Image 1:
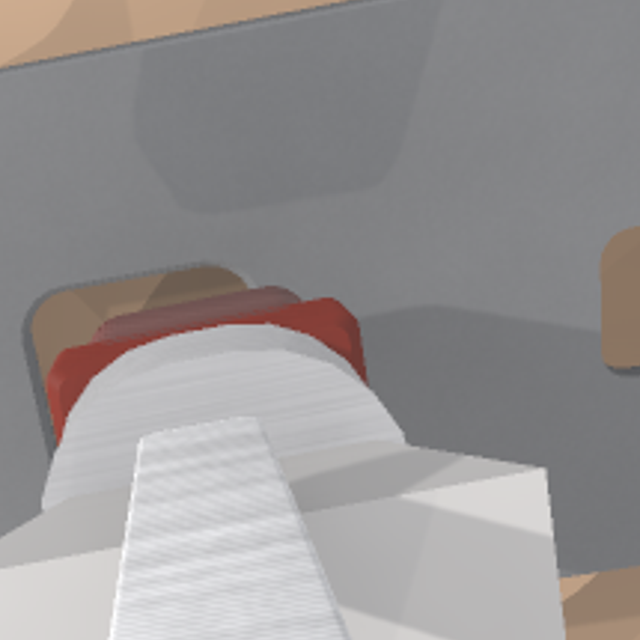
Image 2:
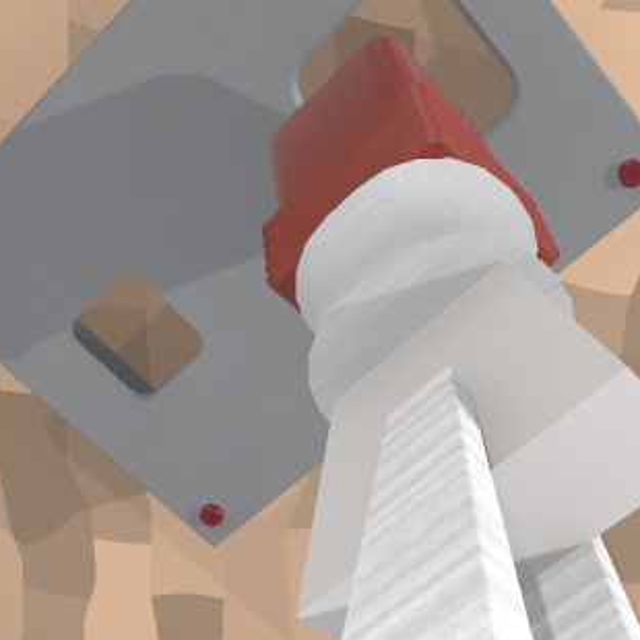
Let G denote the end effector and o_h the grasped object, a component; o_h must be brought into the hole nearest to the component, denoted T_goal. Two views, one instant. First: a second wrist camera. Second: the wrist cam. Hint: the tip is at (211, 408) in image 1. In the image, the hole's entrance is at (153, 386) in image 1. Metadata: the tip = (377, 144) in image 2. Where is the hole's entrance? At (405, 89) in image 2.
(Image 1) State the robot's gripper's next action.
Swing the component's tail end 15° further from the camera, pivoting on its tip. Shift the component 0.63 cm to the left and 0.18 cm further from the camera. Then slide it straight in.

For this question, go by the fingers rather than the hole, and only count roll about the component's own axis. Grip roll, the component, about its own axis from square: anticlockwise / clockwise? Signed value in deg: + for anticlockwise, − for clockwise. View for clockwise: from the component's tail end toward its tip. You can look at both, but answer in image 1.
0
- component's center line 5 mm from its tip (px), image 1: (212, 416)
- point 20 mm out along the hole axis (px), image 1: (157, 462)
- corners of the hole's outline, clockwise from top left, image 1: (21, 301), (247, 261), (276, 466), (66, 500)
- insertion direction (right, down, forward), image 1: [0.00, -0.53, 0.85]
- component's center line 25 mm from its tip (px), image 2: (403, 229)
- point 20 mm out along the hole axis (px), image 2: (404, 117)
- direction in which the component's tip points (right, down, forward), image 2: [-0.15, -0.67, 0.73]
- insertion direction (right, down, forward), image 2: [0.00, -0.51, 0.86]
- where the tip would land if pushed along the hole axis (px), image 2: (379, 126)
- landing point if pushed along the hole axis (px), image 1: (205, 366)

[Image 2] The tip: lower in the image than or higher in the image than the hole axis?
lower

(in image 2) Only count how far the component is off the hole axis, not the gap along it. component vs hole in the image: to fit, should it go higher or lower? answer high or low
high
